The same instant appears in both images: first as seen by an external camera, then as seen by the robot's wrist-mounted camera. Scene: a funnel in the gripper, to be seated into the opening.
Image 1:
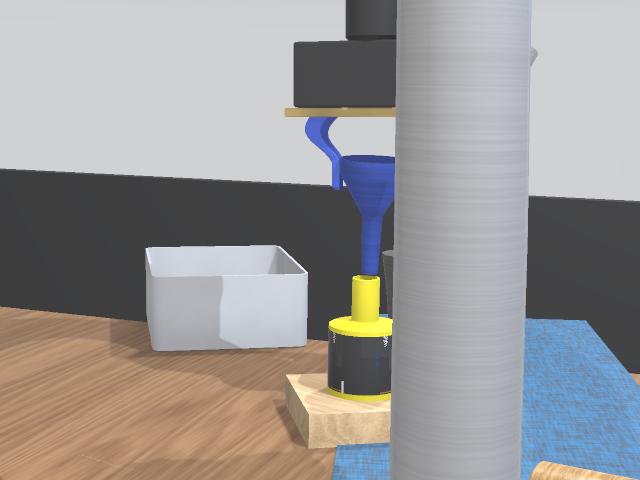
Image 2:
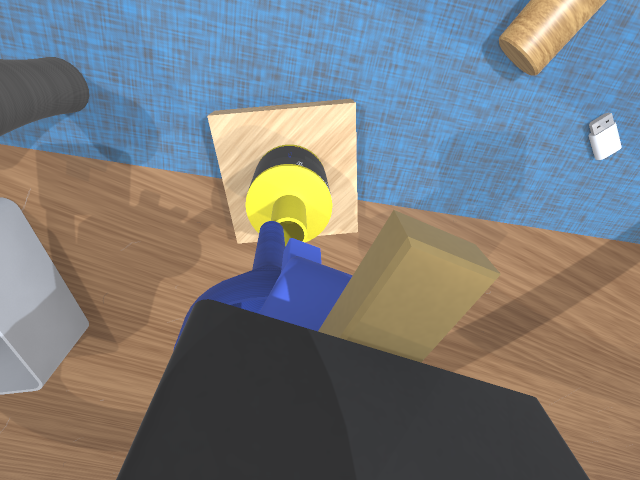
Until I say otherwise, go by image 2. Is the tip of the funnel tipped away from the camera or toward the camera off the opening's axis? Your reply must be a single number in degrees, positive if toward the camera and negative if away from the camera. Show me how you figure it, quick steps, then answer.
If it were straight, the funnel would be seen about 29° from end-on
It's seen about 27° from end-on
Its tail end leans 29 - 27 = 2° toward the camera, so its tip points away from the camera
Answer: -2
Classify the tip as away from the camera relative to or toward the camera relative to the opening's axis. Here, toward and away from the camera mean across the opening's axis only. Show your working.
Image 2: tip at (271, 231), opening at (288, 235)
Image 1: tip at (369, 272), opening at (366, 277)
Let g be the gap along the axis, d the offset away from image 2's camera, and s the offset to the right in image 2
s ≈ -7.9 mm
In image 2 it looks -1.4 mm out along the axis: 0.49 g + 0.87 d + 0.05 s = -1.4
In image 1 it looks 3.4 mm out along the axis: 0.98 g - 0.18 s = 3.4
Solving: g = 2.0 mm, d = -2.3 mm
Answer: toward
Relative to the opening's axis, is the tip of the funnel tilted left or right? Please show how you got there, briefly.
Tip at (271, 231)
30 mm back along its center line: (270, 266)
If it were straight, that would be at (266, 268)
The difference has a component of 3.7 px right
At about 2.6 px/mm, that's 3.7 / 2.6 = 1.4 mm
Its tail end leans asin(1.4 / 30) = 3° that way, so its tip points left
Answer: left
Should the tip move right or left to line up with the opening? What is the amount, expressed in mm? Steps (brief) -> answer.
Tip at (271, 231), opening at (288, 235)
Gap along the axis ≈ 2.0 mm
Pushed straight in, it lands at (271, 229)
Its miss has a component of 16.7 px left
Scale that way ≈ 2.11 px/mm
Offset = 16.7 / 2.11 = 7.9 mm
Answer: right, 7.9 mm
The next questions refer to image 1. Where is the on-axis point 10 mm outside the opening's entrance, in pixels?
(366, 263)
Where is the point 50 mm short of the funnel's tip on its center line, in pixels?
(373, 199)
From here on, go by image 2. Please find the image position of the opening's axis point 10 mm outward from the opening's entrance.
(287, 245)
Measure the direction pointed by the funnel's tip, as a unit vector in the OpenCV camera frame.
[-0.11, -0.48, 0.87]
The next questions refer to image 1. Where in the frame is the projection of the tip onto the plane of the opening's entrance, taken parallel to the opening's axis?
(369, 275)
